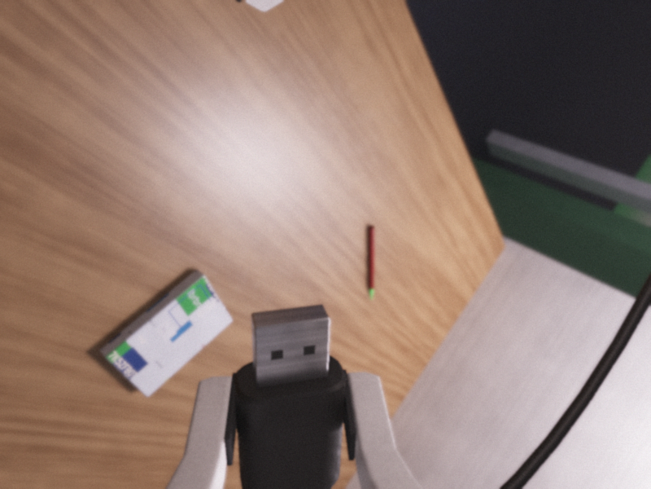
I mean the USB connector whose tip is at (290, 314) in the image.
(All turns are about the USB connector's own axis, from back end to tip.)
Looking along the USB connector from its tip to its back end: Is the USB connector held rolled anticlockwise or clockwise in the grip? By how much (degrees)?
Anticlockwise, 11°
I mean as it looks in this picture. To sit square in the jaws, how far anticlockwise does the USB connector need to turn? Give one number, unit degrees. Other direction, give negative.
-11
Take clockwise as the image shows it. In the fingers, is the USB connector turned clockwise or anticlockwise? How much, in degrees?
Anticlockwise, 11°
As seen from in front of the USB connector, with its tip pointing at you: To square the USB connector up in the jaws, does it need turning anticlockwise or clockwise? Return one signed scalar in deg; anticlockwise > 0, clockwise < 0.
-11
